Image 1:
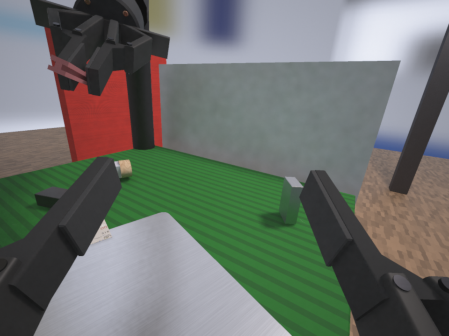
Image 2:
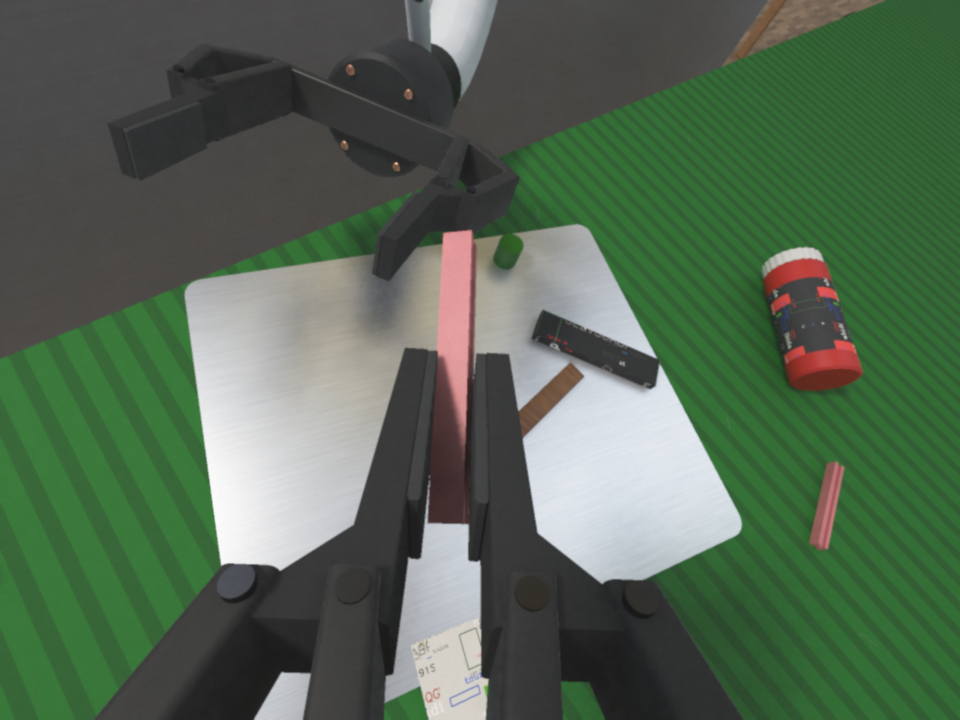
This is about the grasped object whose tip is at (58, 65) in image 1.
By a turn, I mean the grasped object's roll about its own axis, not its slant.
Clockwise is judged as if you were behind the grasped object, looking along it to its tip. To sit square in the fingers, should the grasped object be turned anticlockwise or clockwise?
Clockwise

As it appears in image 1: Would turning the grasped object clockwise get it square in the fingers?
No

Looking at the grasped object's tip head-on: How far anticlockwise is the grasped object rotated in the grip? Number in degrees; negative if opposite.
-14

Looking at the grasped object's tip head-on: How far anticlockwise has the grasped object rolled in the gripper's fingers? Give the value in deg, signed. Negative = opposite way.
-14
